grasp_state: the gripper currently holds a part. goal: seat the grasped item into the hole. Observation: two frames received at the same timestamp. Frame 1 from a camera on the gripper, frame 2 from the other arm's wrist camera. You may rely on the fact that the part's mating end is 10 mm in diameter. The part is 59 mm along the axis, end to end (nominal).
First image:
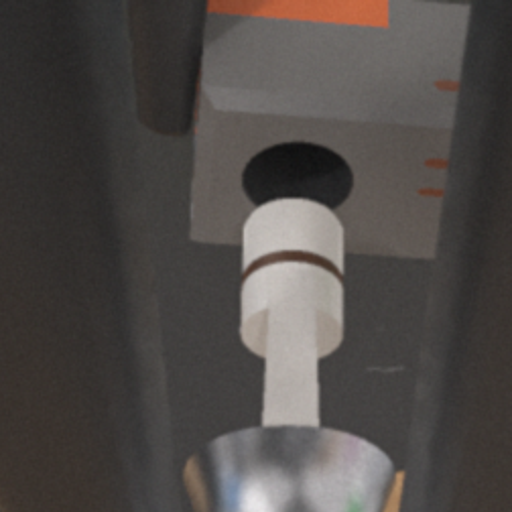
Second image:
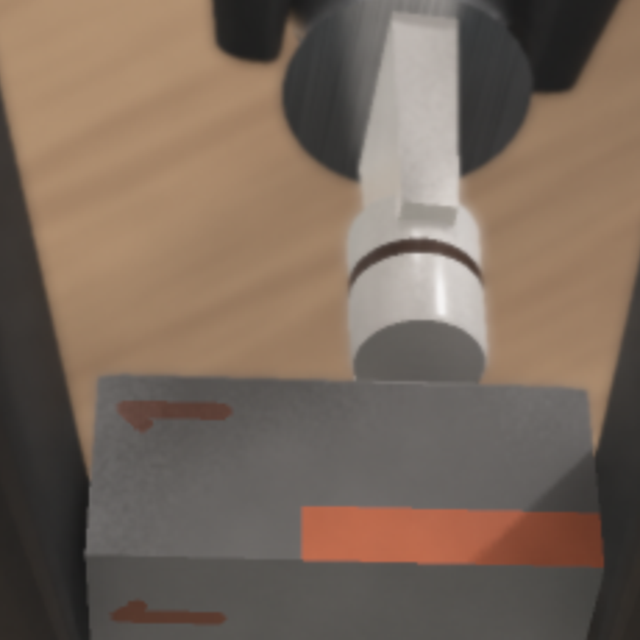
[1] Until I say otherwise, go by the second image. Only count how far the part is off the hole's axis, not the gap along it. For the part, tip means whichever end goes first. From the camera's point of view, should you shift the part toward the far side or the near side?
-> The far side
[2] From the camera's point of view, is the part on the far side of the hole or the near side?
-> The near side
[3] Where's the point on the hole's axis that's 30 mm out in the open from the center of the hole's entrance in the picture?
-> [400, 163]
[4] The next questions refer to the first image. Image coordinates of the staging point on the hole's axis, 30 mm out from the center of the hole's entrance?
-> [296, 418]
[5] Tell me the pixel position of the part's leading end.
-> [293, 228]
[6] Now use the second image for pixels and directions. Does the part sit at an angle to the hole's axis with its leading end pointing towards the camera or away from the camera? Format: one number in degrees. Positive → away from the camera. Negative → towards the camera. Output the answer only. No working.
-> -3
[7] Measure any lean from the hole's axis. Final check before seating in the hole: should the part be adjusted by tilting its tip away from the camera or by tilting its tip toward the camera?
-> It should be adjusted by tilting its tip 3° away from the camera.
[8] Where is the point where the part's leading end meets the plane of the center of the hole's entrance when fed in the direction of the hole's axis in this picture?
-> [422, 453]
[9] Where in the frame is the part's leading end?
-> [419, 366]
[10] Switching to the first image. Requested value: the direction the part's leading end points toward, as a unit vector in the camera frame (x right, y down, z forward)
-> [0.01, -0.90, 0.43]
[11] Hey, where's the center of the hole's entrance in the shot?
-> [297, 181]
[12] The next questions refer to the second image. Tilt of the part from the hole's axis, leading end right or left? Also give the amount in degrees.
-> 0°
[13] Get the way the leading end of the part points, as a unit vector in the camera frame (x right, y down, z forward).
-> [0.01, 0.79, -0.61]
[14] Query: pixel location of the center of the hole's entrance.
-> [411, 468]
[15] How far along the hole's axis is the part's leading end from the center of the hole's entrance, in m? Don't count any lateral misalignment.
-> 0.008 m
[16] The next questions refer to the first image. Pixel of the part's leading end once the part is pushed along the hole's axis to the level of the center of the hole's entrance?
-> [293, 169]
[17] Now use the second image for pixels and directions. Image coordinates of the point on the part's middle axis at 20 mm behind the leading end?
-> [410, 175]
